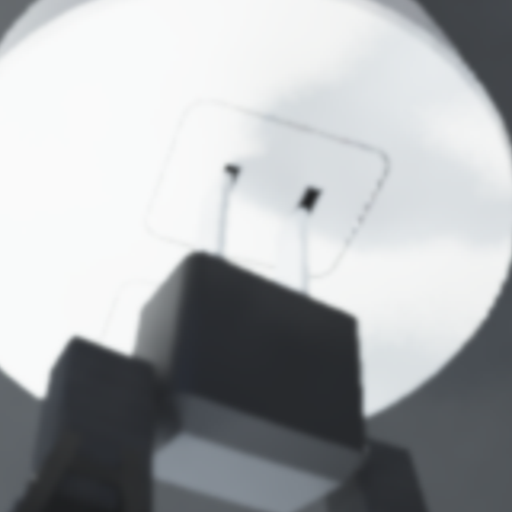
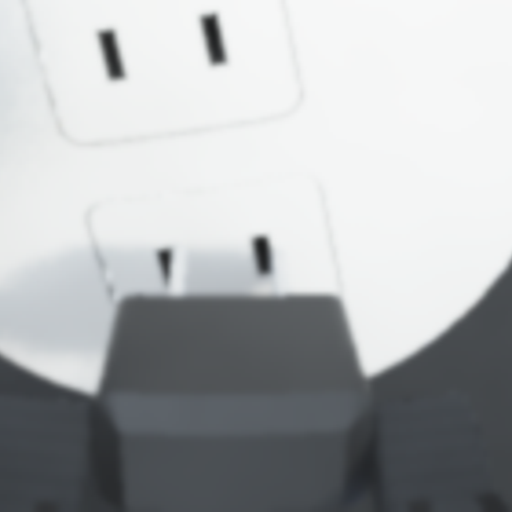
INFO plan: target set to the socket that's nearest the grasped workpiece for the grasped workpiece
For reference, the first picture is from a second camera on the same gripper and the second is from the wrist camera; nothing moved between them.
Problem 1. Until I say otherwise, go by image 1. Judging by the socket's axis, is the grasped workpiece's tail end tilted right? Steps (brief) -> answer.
Tip at (254, 203)
30 mm back along its center line: (245, 377)
If it were straight, that would be at (269, 356)
The difference has a component of 26.1 px left
At about 8.78 px/mm, that's 26.1 / 8.78 = 3.0 mm
Its tail end leans asin(3.0 / 30) = 6° that way, so its tip points right
=> no
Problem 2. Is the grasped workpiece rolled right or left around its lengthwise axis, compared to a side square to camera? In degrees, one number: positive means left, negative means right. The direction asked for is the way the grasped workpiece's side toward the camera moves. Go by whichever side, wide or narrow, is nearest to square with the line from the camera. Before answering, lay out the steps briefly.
Across its tip, its midline runs from (211, 183) to (295, 222)
Square to the camera, that would run from (205, 201) to (304, 205)
So it's rolled about 30° right
=> -30
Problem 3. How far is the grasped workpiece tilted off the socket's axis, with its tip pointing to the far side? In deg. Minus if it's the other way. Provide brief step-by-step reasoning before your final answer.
Tip at (254, 203)
30 mm back along its center line: (245, 377)
If it were straight, that would be at (269, 356)
The difference has a component of 20.7 px to the far side
At about 5.82 px/mm, that's 20.7 / 5.82 = 3.6 mm
Its tail end leans asin(3.6 / 30) = 7° that way, so its tip points to the near side
=> -7
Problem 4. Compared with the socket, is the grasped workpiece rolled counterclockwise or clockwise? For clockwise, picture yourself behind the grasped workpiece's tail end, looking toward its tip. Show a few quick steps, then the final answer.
Across its tip, its midline runs from (211, 183) to (295, 222)
Matched to the socket, that would run from (208, 189) to (300, 217)
So it's rolled about 11° clockwise
=> clockwise
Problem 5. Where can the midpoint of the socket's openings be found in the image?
(266, 196)
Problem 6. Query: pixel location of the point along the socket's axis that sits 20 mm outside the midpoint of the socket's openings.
(277, 286)
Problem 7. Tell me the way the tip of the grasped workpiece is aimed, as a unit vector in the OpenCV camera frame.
[0.12, -0.61, 0.79]
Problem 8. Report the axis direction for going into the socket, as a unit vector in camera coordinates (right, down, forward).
[0.04, -0.50, 0.87]
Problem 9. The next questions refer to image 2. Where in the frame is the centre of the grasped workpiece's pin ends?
(229, 267)
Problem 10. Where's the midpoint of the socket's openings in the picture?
(216, 261)
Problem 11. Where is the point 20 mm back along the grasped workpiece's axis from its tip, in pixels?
(231, 346)
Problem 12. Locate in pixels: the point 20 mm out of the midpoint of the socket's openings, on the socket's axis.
(214, 357)
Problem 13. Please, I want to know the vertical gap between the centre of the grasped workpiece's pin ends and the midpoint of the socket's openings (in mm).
2.2
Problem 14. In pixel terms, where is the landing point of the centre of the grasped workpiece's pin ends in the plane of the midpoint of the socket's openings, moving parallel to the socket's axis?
(229, 258)
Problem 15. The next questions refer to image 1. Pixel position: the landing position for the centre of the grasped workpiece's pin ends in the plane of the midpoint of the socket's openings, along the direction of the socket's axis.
(253, 194)
